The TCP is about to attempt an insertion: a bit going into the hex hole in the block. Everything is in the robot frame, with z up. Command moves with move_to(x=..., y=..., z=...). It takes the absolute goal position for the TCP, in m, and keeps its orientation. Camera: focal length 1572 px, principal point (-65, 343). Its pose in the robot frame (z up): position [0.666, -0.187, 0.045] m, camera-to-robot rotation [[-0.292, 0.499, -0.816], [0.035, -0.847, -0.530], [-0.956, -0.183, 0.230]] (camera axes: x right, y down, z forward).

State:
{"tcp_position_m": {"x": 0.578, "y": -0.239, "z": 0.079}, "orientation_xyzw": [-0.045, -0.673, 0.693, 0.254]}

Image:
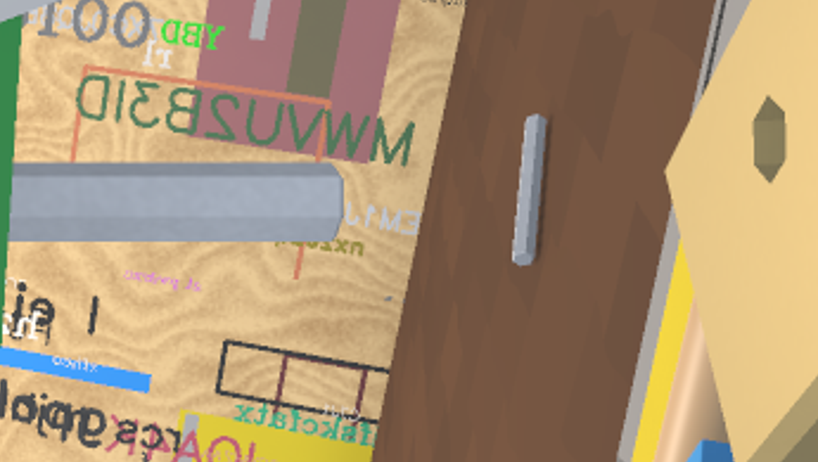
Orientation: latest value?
[-0.045, -0.673, 0.693, 0.254]

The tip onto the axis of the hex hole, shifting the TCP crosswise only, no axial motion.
move_to(x=0.579, y=-0.236, z=0.079)

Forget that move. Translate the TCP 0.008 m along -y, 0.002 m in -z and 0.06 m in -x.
move_to(x=0.518, y=-0.247, z=0.077)
